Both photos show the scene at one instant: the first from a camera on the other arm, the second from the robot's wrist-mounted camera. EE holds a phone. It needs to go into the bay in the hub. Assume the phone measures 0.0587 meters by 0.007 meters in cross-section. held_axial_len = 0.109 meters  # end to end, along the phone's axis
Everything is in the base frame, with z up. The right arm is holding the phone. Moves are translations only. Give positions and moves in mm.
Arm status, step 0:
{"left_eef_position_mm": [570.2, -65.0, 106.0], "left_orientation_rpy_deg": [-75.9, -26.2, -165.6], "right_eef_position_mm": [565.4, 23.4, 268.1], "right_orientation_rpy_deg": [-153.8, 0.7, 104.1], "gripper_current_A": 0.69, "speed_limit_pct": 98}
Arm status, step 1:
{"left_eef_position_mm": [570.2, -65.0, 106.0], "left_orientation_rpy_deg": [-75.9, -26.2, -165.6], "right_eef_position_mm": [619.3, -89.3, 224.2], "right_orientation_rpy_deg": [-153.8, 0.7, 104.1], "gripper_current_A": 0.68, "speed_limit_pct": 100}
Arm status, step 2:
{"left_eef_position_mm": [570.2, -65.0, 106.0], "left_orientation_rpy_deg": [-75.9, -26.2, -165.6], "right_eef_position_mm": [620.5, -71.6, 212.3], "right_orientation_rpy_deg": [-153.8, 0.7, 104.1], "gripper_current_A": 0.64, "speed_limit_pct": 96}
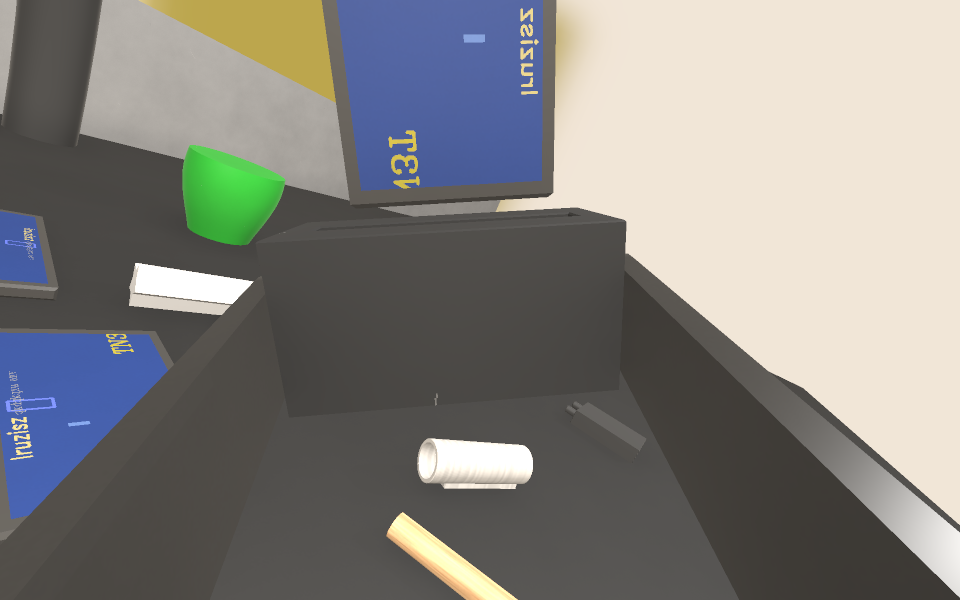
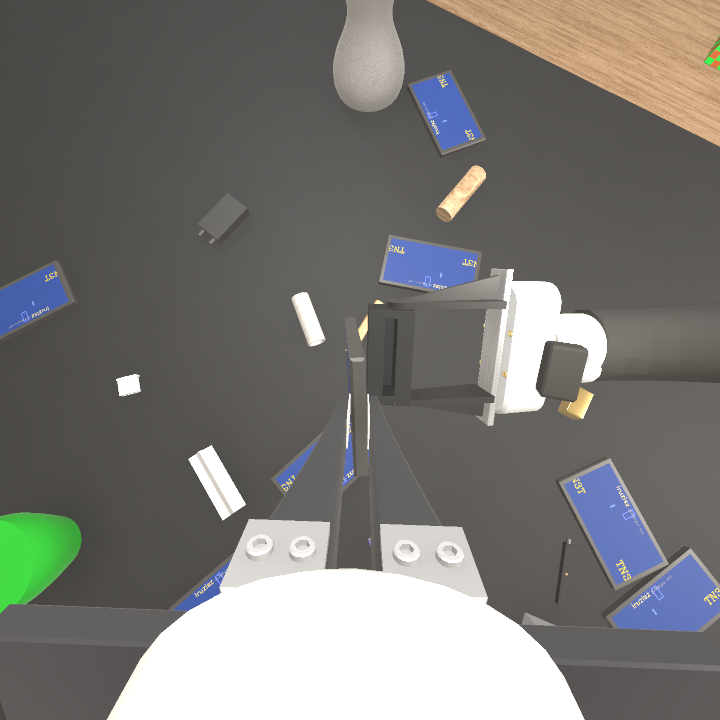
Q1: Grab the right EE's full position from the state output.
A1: [620.5, -71.6, 212.3]

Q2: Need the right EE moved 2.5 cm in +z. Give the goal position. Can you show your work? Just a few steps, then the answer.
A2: Now at [620.5, -71.6, 212.3]
Move by [0.0, 0.0, 25.0]
x: 620.5 + 0.0 = 620.5
y: -71.6 + 0.0 = -71.6
z: 212.3 + 25.0 = 237.3
Answer: [620.5, -71.6, 237.3]
